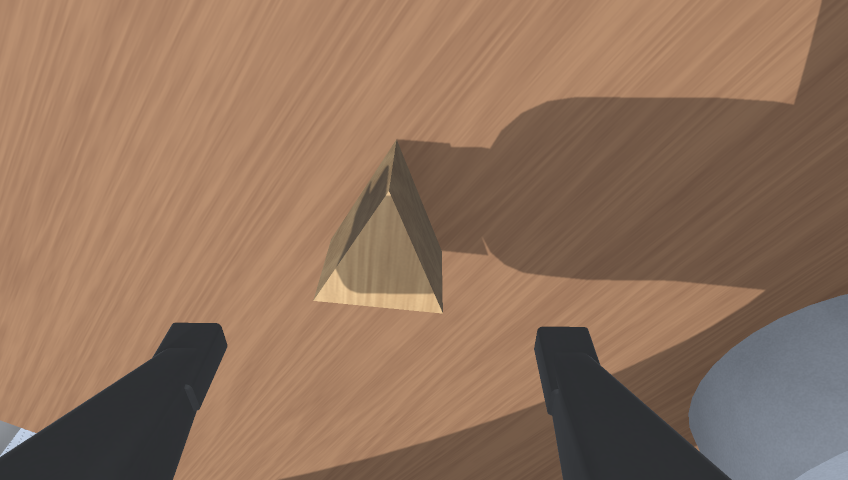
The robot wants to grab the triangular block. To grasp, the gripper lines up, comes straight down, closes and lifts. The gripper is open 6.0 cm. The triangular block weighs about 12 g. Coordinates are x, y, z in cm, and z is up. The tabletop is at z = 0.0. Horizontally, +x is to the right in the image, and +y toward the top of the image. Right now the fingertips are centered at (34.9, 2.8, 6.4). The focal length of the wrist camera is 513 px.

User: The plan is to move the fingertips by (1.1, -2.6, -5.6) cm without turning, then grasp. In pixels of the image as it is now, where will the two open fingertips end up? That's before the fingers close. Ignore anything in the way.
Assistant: (340, 264) and (532, 266)

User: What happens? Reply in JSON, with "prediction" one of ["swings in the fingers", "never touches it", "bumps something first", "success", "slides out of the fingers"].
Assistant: {"prediction": "bumps something first"}

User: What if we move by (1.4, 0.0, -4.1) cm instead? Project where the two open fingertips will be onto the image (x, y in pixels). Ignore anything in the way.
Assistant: (332, 221) and (564, 222)

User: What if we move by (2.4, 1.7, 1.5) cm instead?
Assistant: (326, 328) and (731, 332)

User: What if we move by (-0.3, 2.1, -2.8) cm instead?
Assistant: (231, 172) and (510, 174)

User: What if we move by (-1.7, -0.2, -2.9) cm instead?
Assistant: (198, 251) and (444, 253)
